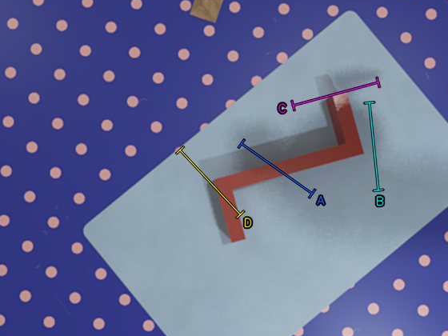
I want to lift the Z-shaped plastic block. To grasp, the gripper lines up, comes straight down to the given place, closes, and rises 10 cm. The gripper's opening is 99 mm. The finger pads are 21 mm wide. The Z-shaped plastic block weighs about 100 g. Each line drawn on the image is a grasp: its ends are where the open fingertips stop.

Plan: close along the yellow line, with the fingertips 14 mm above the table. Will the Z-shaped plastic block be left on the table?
Yes.
